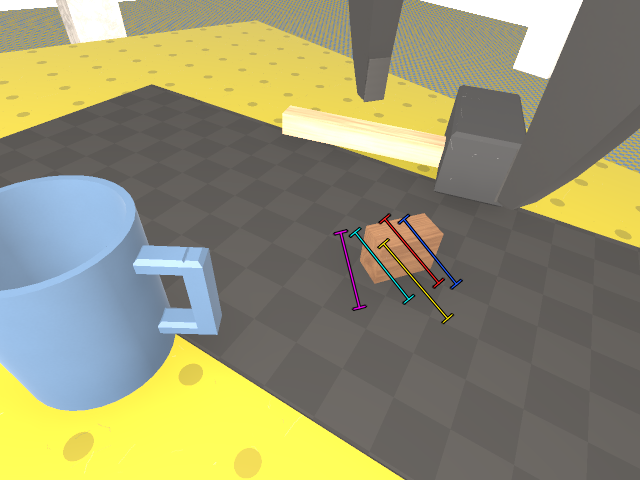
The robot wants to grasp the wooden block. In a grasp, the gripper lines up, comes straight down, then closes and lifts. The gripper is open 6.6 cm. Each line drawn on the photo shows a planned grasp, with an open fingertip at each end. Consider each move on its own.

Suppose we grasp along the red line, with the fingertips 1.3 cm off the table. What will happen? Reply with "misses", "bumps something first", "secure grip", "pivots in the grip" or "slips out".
secure grip

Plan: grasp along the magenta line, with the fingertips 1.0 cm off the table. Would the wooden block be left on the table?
Yes.

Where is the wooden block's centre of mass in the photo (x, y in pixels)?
(399, 247)
